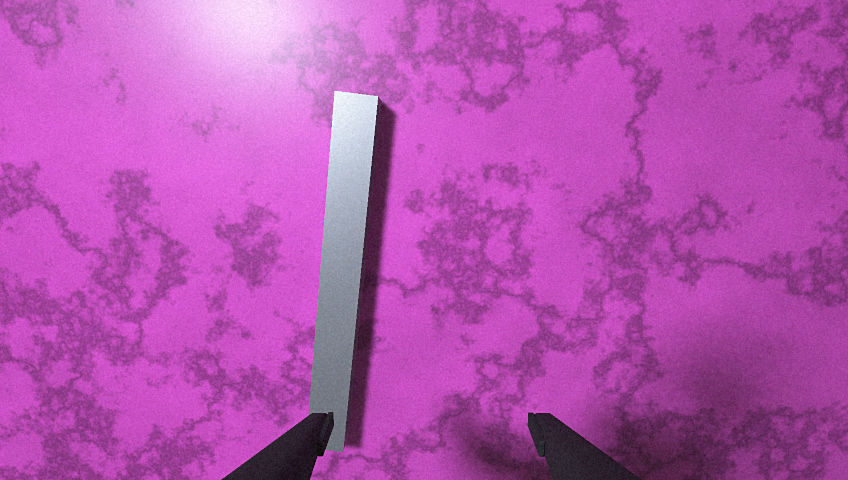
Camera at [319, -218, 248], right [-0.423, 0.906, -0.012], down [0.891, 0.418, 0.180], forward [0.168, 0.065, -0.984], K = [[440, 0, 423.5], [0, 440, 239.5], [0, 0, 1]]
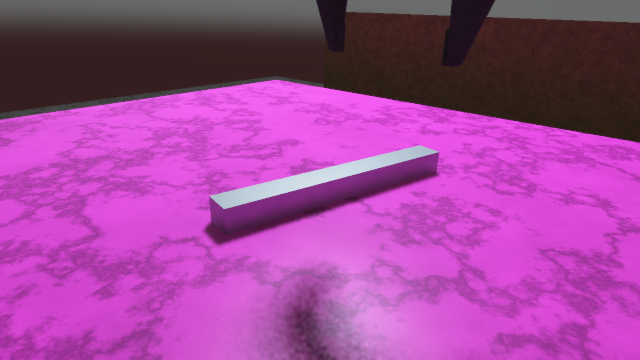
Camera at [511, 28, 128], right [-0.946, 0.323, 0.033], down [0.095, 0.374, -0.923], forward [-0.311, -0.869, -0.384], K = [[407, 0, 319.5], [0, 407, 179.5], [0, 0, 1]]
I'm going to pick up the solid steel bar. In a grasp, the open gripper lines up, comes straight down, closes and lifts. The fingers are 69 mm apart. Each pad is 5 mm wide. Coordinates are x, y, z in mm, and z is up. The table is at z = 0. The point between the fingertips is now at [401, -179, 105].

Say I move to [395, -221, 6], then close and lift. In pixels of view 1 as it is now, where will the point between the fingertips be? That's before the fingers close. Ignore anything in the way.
[367, 280]

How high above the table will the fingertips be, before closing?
6 mm

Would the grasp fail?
No
